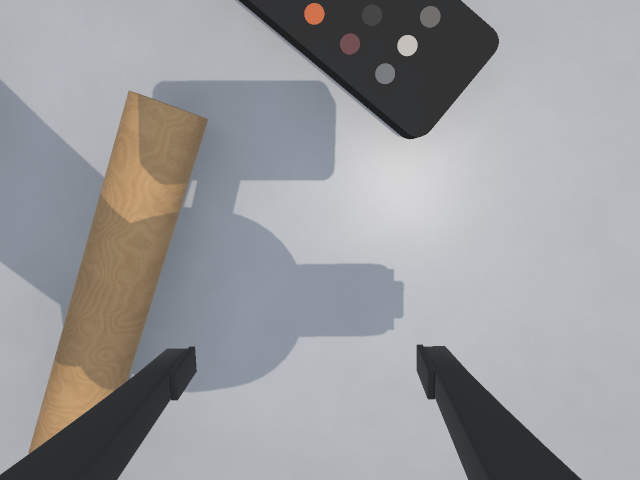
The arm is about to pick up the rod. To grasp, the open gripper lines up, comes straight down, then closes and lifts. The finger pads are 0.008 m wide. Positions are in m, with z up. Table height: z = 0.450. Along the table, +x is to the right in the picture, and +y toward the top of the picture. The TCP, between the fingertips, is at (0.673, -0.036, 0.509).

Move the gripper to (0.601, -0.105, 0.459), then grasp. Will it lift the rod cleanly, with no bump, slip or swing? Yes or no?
No
